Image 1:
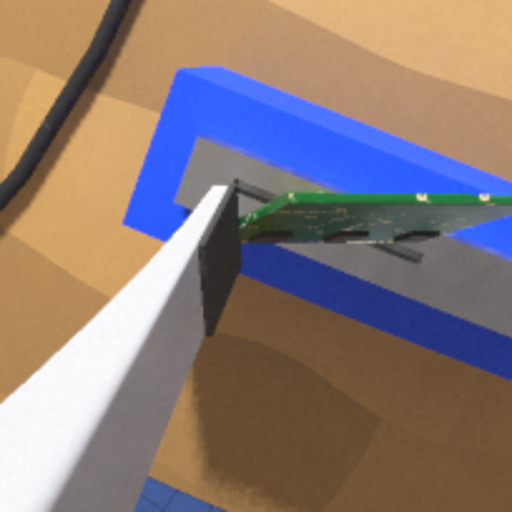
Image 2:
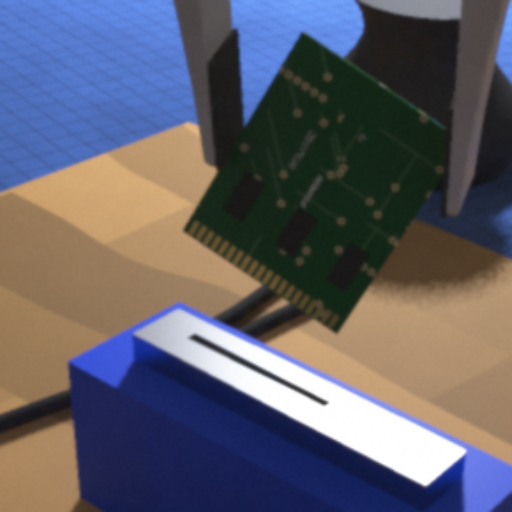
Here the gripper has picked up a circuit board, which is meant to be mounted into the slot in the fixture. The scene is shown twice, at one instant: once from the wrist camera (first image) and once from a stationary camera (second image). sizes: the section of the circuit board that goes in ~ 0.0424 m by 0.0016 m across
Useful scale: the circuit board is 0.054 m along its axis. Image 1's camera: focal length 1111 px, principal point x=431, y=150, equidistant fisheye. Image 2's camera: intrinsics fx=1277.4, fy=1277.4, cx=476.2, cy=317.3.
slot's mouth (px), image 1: x=326, y=222
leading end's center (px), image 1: x=314, y=239
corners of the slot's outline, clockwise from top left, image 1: x=235, y=178, x=423, y=253, x=419, y=265, x=230, y=190
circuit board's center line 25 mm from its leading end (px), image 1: x=359, y=222
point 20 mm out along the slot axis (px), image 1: x=315, y=237
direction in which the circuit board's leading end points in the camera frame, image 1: [-0.40, 0.19, 0.90]
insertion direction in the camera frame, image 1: [0.02, -0.09, 1.00]
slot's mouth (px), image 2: x=257, y=369
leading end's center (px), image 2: x=260, y=282
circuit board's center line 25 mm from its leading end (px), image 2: x=316, y=193
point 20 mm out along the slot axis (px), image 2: x=258, y=297
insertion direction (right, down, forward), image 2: [-0.10, 0.84, 0.53]
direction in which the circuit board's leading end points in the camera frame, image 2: [-0.55, 0.78, 0.29]
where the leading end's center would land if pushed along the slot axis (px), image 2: x=259, y=368
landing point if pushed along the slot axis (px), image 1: x=328, y=220

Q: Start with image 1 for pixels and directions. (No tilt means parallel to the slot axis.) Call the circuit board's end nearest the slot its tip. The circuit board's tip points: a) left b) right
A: a

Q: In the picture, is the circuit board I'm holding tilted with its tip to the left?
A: Yes

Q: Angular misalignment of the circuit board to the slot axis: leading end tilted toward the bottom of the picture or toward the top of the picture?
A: down

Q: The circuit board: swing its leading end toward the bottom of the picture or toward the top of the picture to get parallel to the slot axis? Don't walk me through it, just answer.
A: up

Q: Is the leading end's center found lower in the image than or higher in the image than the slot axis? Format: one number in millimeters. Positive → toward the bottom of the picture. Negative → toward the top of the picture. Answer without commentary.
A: -0.4

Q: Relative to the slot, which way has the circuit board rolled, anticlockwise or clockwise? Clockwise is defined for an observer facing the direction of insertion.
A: anticlockwise
